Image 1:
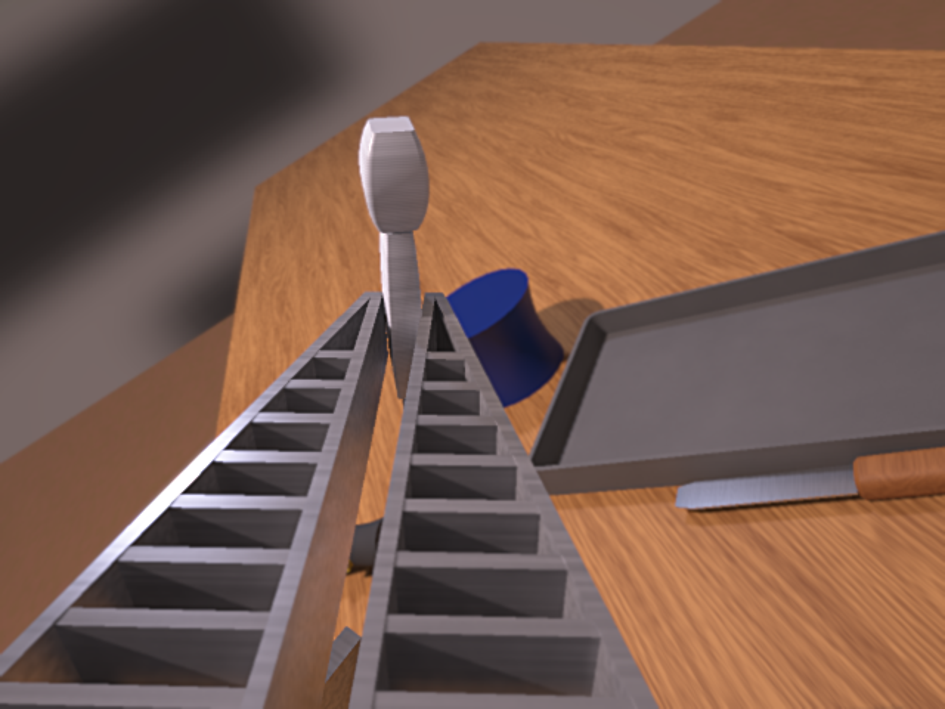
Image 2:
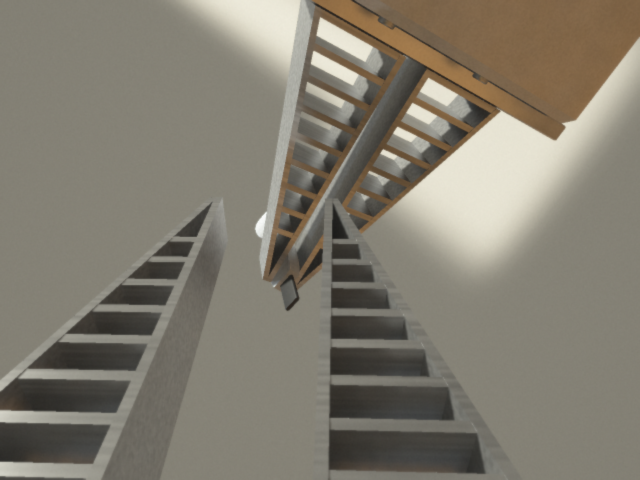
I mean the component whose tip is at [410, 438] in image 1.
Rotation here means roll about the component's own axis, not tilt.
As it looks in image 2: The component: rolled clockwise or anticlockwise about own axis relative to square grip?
Clockwise

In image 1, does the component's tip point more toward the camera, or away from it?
Away

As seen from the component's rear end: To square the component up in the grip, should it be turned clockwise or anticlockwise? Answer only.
Clockwise
